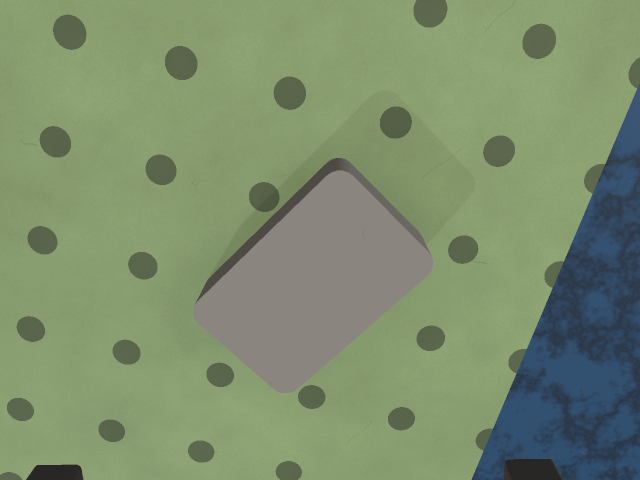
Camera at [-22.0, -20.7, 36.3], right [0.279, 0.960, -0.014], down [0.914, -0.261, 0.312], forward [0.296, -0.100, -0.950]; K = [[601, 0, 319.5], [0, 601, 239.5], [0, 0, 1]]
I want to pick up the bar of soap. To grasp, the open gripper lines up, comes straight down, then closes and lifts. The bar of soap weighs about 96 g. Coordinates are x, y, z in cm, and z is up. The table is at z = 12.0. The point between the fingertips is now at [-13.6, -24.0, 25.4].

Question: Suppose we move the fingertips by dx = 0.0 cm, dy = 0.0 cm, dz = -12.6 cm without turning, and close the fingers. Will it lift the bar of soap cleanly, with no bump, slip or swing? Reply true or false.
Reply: true

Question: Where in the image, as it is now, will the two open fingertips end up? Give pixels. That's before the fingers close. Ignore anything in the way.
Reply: [200, 271] and [420, 267]

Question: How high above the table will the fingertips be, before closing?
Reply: 0.7 cm

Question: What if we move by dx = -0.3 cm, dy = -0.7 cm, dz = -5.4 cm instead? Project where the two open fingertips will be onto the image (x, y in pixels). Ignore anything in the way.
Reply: [128, 352] and [429, 347]

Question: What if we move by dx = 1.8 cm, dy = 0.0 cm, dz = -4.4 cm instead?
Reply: [165, 423] and [473, 418]
